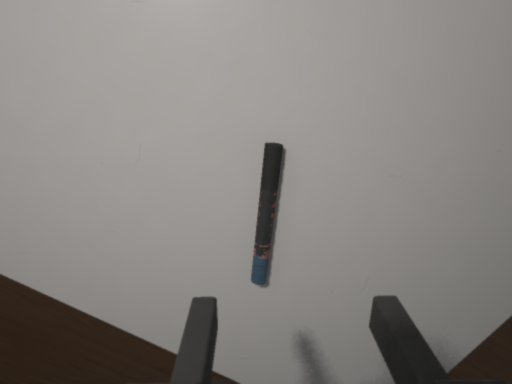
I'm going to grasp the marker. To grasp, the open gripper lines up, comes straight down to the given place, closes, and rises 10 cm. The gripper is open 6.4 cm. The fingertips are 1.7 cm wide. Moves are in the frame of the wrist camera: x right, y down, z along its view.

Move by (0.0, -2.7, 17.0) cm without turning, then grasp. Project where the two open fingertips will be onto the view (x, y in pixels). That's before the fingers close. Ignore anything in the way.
(239, 216) and (306, 216)

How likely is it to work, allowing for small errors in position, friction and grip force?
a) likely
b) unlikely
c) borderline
a

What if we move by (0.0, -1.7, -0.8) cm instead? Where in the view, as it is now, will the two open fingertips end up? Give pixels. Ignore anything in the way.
(215, 276) and (377, 275)

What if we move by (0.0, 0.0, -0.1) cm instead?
(217, 313) and (370, 312)

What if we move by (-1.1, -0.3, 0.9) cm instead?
(194, 298) and (337, 297)

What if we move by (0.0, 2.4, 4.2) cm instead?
(226, 326) and (342, 326)

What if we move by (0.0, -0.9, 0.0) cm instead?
(217, 290) and (370, 289)

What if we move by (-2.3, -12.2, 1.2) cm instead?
(170, 34) and (311, 34)

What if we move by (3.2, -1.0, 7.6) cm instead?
(280, 253) and (377, 253)
